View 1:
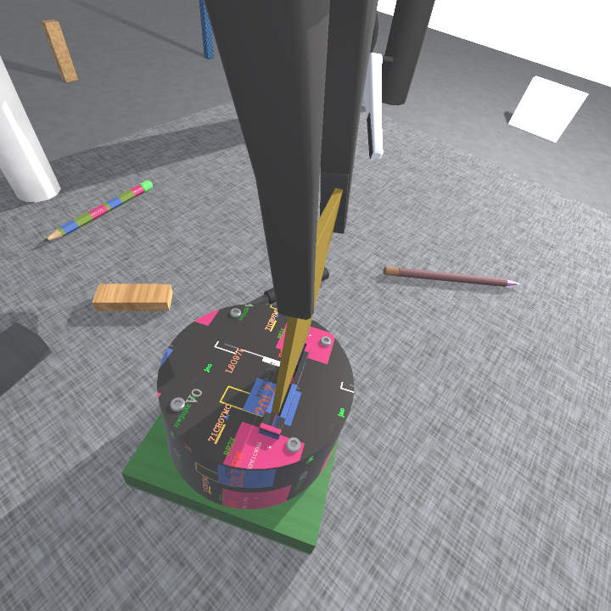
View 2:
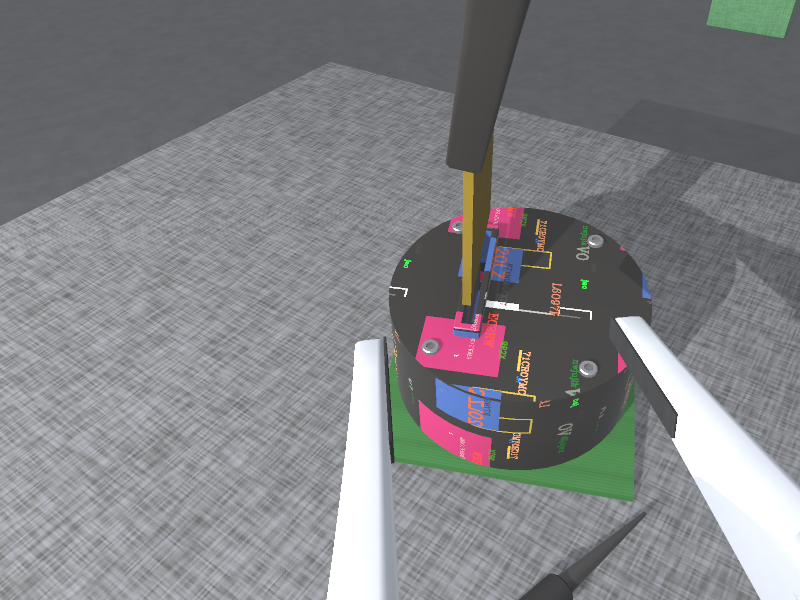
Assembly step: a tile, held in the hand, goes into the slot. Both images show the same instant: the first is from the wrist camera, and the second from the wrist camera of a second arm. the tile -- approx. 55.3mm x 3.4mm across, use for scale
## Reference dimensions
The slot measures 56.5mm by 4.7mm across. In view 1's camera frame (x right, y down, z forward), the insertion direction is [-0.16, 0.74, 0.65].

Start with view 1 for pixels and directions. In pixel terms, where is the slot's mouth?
(288, 379)
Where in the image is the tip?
(292, 367)
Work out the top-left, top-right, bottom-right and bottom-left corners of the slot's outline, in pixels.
(298, 341), (306, 344), (275, 427), (266, 423)
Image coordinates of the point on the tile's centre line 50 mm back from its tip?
(307, 298)
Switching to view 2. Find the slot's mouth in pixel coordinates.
(477, 272)
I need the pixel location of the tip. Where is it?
(477, 255)
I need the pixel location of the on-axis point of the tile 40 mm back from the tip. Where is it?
(479, 179)
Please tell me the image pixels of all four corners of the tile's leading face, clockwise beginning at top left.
(482, 211), (490, 212), (470, 306), (462, 304)
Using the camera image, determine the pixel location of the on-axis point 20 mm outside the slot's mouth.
(478, 238)
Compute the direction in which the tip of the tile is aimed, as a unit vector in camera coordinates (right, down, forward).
[0.06, 0.66, 0.75]
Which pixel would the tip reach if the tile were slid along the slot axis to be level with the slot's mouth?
(476, 273)
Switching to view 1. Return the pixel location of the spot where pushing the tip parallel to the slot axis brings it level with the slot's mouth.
(289, 379)
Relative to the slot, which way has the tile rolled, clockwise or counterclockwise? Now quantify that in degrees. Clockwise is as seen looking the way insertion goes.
0°
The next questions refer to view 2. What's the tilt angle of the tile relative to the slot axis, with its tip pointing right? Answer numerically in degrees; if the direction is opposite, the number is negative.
0
